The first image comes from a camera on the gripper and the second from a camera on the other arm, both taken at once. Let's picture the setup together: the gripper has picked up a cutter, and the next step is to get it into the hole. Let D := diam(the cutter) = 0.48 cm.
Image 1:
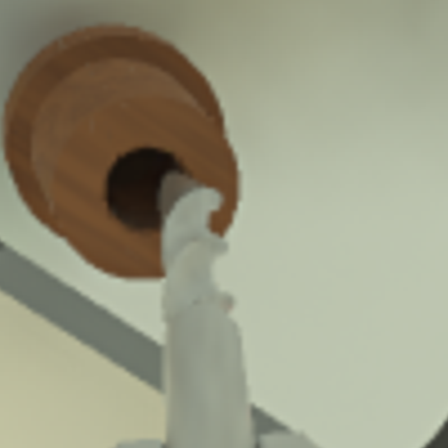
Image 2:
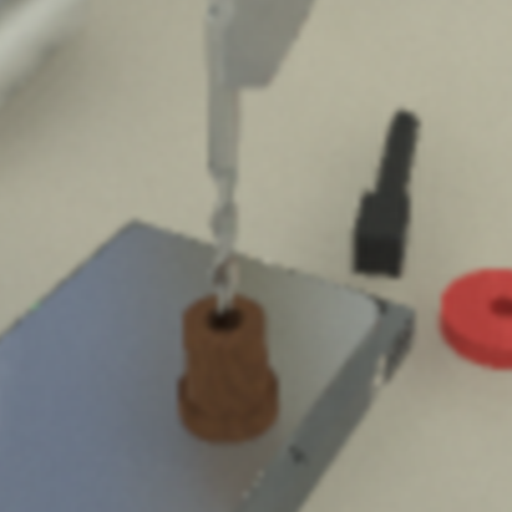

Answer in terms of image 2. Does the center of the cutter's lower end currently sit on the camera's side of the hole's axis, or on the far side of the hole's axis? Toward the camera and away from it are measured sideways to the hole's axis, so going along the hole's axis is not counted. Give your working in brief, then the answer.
Image 2: leading end at (223, 305), hole at (224, 319)
Image 1: leading end at (190, 192), hole at (146, 189)
Let g be the gap along the axis, d the offset away from image 2's camera, and s the offset to the right in image 2
s ≈ 0.1 mm
In image 2 it looks 2.4 mm out along the axis: 0.77 g + 0.64 d = 2.4
In image 1 it looks 2.7 mm across the axis (right is positive): 0.82 d - 0.57 s = 2.7
Solving: g = 0.3 mm, d = 3.4 mm
Final answer: far side

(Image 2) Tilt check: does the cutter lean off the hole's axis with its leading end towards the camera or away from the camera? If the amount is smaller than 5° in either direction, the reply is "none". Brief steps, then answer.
If it were straight, the cutter would be seen about 51° from end-on
It's seen about 43° from end-on
Its back end leans 51 - 43 = 8° towards the camera, so its leading end points away from the camera
Final answer: away

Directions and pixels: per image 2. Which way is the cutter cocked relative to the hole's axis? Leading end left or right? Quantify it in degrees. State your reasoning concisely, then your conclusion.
Leading end at (223, 305)
30 mm back along its center line: (223, 176)
If it were straight, that would be at (214, 159)
The difference has a component of 7.6 px right
At about 6.37 px/mm, that's 7.6 / 6.37 = 1.2 mm
Its back end leans asin(1.2 / 30) = 2° that way, so its leading end points left
Final answer: left, 2°
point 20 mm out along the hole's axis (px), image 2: (218, 225)
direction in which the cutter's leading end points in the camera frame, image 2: [-0.11, 0.68, 0.73]
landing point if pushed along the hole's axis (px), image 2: (223, 307)
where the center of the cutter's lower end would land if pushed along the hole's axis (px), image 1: (189, 191)

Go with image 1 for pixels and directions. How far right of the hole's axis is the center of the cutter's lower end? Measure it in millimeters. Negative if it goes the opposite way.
3.3
